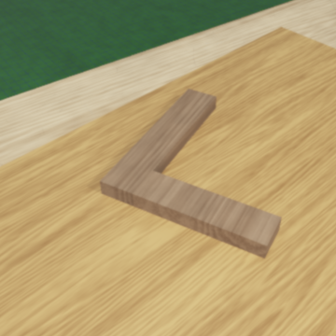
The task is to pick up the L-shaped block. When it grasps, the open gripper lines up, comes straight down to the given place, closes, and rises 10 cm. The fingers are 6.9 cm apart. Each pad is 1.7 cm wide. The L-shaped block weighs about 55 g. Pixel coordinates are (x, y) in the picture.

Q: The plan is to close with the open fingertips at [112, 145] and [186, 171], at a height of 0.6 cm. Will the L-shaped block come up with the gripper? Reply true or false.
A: true
